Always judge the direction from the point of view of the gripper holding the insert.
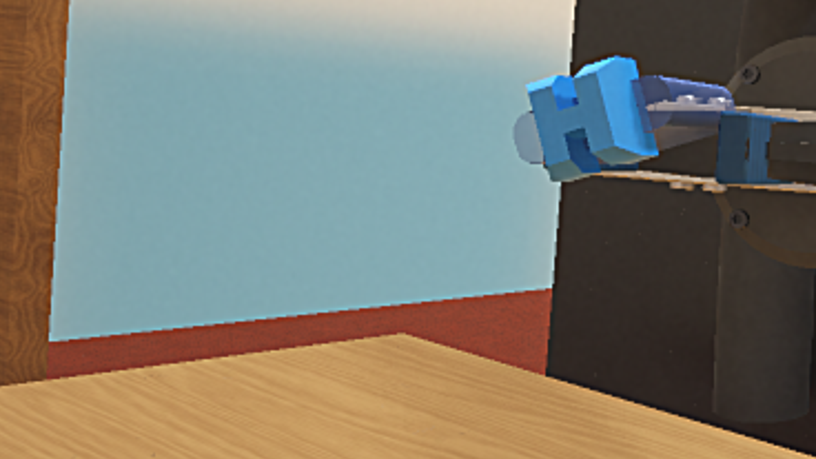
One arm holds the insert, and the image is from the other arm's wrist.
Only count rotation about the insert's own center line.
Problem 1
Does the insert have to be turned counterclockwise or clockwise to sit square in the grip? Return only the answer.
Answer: counterclockwise
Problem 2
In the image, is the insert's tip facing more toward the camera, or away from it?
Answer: toward
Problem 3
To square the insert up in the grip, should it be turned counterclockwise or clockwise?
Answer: counterclockwise
